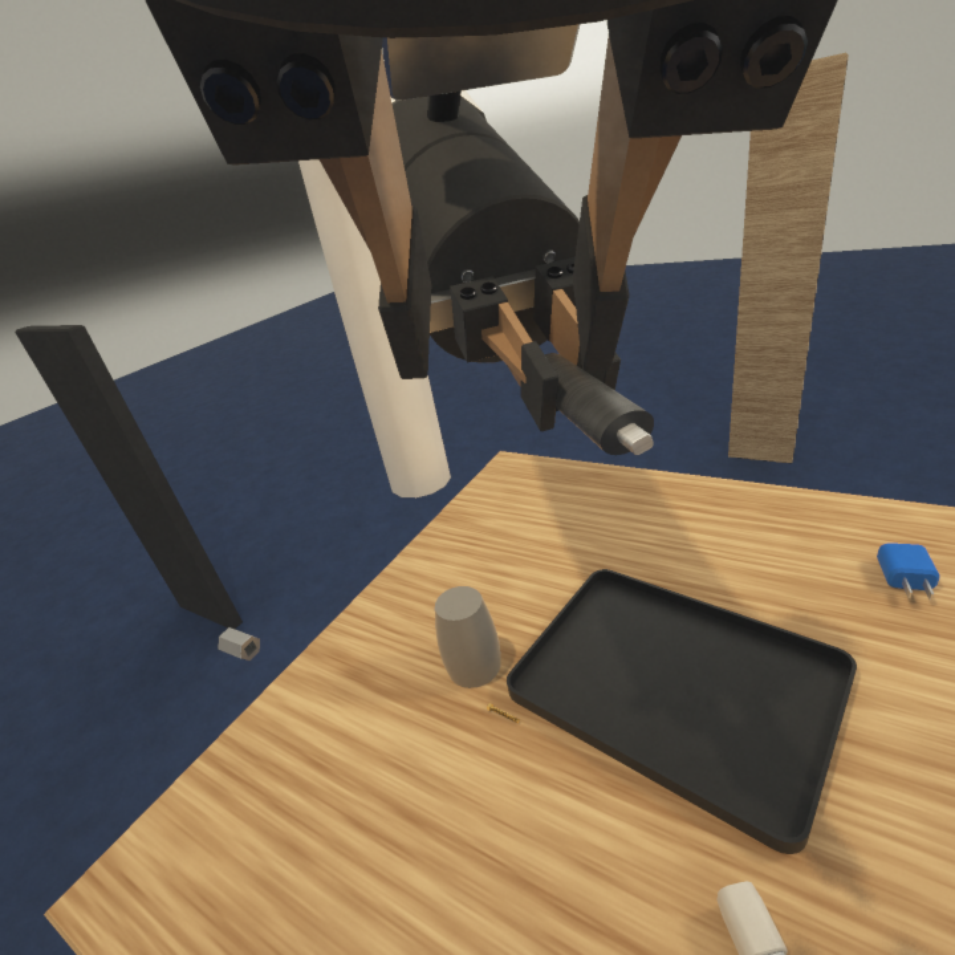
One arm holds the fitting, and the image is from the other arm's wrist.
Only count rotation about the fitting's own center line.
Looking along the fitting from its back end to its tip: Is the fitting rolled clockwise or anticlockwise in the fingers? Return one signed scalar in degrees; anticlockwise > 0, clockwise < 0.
-16

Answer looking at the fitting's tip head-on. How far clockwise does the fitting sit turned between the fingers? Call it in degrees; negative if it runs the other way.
-16
